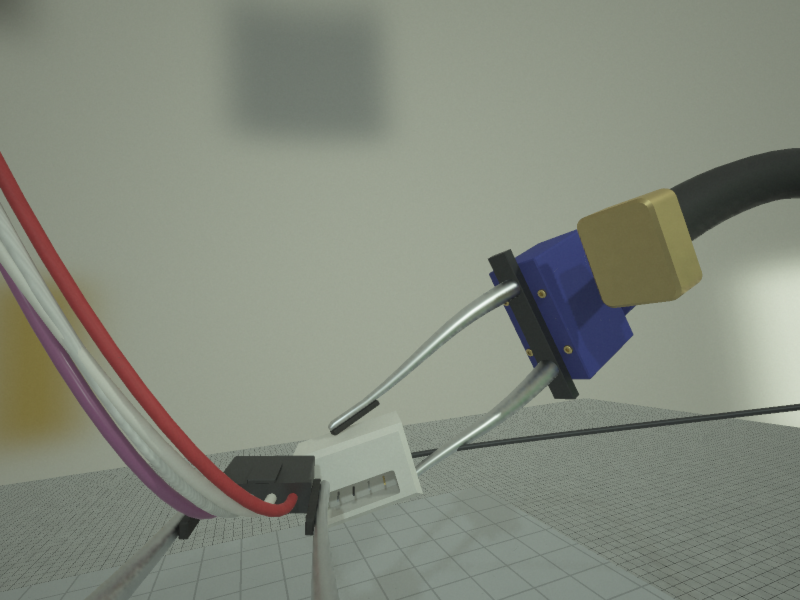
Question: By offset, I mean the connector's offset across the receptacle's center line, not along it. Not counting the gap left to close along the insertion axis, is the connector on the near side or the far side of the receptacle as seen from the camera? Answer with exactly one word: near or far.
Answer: near
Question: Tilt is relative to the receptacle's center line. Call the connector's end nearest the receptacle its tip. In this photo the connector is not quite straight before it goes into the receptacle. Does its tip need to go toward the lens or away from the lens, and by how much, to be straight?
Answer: Away from the lens, 3°
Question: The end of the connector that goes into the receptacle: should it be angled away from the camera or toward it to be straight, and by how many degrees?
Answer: Away from the camera, 3°
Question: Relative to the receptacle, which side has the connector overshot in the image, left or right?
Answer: Left
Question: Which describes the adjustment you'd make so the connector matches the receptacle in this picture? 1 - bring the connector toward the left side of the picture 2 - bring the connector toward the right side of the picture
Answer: 2
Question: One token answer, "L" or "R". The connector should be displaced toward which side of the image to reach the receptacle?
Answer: R
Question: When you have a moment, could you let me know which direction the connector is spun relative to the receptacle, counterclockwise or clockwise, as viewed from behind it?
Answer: Clockwise
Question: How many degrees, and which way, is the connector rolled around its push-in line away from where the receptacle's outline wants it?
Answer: 19° clockwise.
